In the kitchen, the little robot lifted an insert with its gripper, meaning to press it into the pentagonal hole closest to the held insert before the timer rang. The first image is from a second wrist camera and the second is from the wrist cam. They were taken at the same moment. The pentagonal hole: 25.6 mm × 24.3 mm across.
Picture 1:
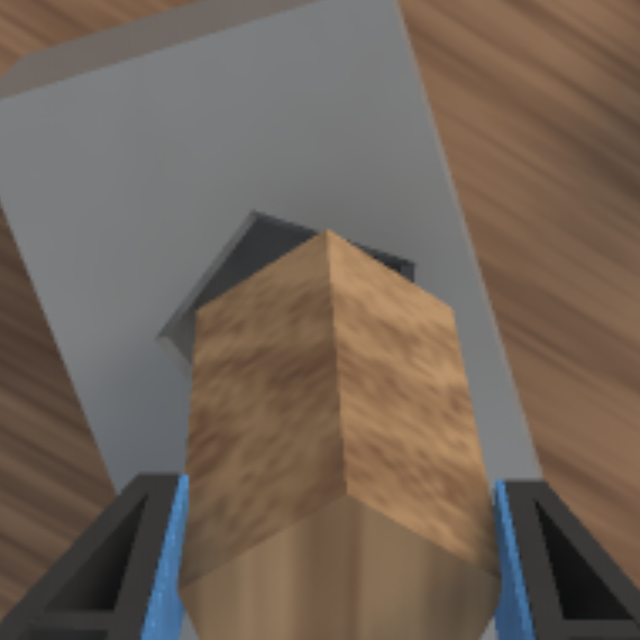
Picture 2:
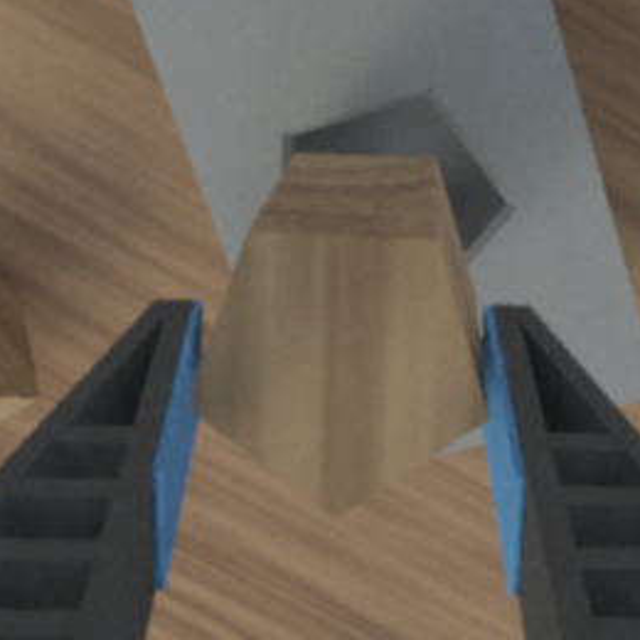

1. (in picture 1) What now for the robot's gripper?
Tilt the insert's rear end 4° left and 11° to the near side, pivoting on its tip. Turn it 19° counterclockwise, as seen from its rear end. Move the insert 2.7 mm left and 2.7 mm to the far side. Then push it straight in.
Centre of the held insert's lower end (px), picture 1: (324, 343)
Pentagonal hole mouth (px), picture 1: (297, 340)
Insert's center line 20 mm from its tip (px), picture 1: (332, 473)
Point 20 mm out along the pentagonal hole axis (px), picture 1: (289, 425)
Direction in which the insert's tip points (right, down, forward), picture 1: [-0.06, -0.48, 0.88]
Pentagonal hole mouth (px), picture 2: (388, 205)
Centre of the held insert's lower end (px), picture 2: (362, 251)
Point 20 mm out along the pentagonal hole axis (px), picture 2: (392, 286)
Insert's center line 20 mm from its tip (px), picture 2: (351, 302)
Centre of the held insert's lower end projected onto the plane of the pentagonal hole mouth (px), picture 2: (362, 225)
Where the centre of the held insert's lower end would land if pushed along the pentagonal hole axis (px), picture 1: (325, 318)

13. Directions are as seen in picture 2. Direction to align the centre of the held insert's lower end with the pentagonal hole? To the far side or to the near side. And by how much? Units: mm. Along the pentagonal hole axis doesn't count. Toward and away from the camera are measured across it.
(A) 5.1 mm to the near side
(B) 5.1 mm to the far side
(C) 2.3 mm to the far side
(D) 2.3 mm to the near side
D

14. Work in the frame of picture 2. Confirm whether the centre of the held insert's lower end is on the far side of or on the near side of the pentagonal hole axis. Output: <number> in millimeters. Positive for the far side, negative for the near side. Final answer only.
2.3
